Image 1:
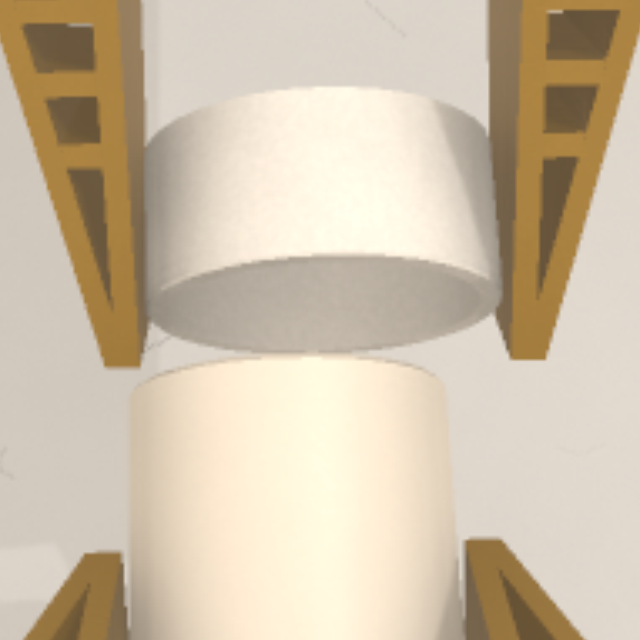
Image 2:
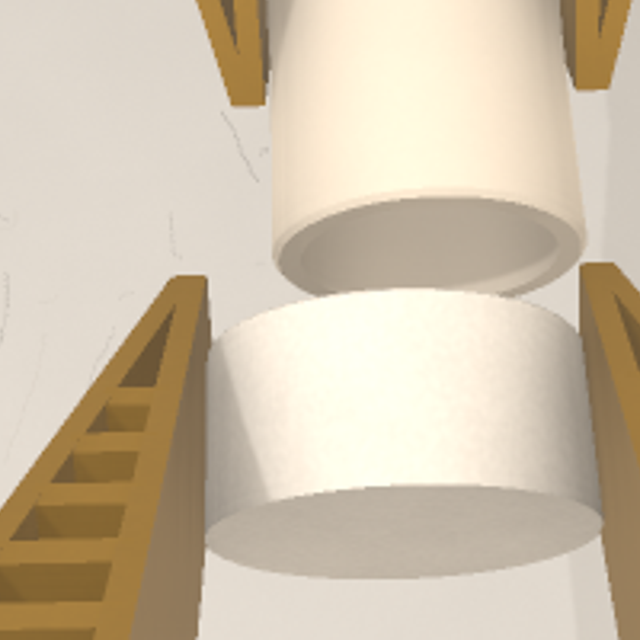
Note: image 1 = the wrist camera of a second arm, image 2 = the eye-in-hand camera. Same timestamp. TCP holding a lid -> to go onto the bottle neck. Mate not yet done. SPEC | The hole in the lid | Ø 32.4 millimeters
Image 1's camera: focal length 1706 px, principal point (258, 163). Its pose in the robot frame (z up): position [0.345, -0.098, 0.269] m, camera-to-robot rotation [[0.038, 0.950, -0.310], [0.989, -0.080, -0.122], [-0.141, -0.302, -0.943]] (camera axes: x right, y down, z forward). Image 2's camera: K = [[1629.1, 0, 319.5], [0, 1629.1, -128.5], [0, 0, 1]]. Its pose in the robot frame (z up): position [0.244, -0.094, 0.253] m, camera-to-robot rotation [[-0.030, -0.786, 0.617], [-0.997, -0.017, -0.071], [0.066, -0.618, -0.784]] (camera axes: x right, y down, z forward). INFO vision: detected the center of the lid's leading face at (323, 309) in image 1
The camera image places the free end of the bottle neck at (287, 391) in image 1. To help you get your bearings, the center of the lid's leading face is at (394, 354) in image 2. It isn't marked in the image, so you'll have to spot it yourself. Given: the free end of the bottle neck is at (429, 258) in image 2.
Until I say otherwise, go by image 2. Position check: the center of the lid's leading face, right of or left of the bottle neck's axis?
Left
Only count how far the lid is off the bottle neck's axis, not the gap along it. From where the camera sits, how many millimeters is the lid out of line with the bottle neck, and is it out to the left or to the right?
4.1 mm, to the left
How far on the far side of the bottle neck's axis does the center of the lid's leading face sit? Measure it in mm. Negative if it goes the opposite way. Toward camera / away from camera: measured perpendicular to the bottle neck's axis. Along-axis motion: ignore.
1.8
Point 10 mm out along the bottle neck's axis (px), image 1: (283, 296)
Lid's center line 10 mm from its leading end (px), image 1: (319, 218)
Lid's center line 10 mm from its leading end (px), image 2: (399, 458)
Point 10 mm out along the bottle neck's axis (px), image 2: (436, 356)
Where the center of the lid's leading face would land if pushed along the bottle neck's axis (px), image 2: (389, 266)
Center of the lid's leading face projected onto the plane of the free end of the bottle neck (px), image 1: (327, 394)
